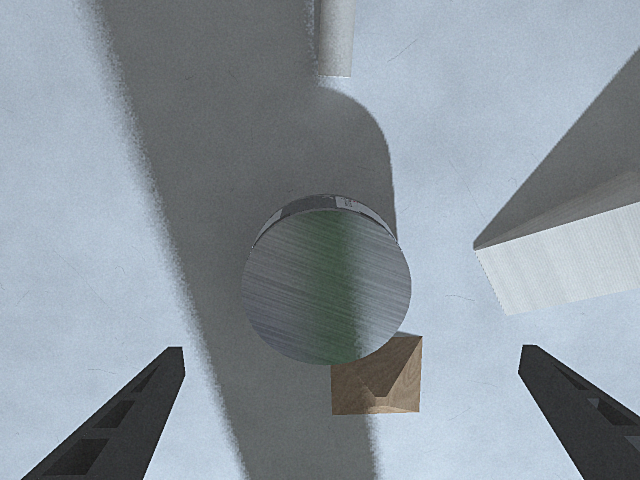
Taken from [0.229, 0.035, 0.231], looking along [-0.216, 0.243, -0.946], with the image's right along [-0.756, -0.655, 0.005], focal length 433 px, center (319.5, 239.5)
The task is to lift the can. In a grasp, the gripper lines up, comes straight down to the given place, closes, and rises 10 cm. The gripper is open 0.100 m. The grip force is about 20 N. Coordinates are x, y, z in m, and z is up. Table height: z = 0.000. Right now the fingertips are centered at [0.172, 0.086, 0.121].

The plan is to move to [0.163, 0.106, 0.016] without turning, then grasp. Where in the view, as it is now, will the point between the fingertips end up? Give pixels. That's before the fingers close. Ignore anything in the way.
[325, 280]

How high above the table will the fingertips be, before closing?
0.016 m

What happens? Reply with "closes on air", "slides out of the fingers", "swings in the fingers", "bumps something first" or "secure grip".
secure grip
